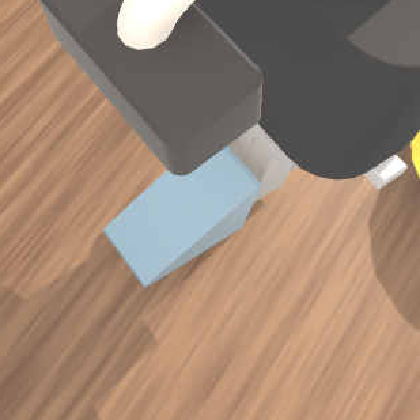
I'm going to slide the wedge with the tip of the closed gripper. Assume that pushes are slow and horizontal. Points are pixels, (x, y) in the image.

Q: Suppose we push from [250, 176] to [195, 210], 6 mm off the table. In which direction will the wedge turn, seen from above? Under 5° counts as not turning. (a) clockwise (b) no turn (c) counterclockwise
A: b
